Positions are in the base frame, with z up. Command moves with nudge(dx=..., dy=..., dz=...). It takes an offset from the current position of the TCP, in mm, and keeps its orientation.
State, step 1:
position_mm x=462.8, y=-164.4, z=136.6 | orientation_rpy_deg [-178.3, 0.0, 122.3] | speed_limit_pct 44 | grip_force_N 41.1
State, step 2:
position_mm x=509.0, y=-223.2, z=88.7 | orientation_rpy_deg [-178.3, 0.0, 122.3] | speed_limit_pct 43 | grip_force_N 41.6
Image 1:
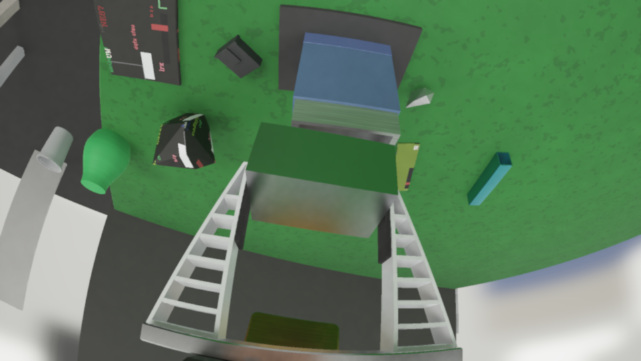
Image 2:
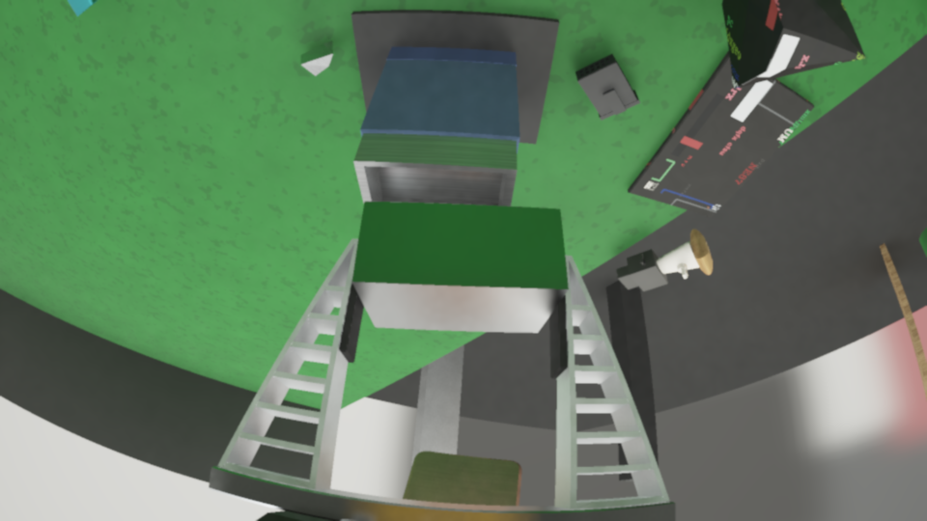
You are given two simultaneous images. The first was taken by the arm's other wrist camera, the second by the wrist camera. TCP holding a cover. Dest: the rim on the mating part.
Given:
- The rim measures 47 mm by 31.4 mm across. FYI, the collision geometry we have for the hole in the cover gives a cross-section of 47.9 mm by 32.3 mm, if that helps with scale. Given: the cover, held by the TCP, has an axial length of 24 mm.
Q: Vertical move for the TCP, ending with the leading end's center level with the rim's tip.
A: nudge(dx=0.0, dy=0.0, dz=-11.0)
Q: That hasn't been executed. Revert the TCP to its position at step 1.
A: nudge(dx=-46.2, dy=58.8, dz=47.9)
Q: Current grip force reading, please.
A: 41.6 N
